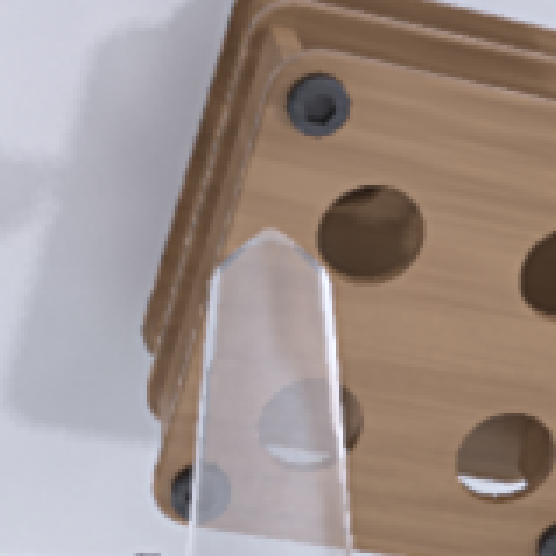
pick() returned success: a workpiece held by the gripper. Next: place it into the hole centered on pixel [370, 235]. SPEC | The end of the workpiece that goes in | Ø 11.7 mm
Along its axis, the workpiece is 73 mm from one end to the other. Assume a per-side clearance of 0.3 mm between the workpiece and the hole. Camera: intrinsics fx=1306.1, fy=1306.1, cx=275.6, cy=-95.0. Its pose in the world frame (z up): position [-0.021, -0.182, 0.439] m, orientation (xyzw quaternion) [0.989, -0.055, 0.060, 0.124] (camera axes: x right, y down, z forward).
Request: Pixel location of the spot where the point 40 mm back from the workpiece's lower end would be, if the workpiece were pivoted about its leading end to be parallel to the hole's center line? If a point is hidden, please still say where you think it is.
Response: (340, 503)

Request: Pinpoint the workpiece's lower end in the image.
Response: (270, 241)

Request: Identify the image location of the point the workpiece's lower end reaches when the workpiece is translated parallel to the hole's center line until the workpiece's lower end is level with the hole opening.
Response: (261, 208)

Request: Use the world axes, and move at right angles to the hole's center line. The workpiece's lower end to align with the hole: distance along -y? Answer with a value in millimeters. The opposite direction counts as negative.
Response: 5

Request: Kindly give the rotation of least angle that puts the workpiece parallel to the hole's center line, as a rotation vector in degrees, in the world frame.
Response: [0, 8, 0]

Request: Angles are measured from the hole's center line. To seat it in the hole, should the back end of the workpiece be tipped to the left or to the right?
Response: right

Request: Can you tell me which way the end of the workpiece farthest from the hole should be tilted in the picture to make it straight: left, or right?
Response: Right

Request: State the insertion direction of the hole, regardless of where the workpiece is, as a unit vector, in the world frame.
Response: [0.00, 0.00, -1.00]

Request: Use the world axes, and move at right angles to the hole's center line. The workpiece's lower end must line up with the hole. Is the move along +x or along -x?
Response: +x

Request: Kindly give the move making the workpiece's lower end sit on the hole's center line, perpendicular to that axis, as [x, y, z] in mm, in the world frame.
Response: [11.7, -5.3, 0.0]

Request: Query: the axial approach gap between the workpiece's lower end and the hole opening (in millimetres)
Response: 7 mm

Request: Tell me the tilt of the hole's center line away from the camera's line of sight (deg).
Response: 30 degrees

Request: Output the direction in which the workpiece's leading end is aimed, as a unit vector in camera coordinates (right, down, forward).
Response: [0.00, -0.25, 0.97]

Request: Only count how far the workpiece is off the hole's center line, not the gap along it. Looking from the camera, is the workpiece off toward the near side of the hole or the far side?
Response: Near side

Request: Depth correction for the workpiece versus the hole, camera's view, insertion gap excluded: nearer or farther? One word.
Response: farther
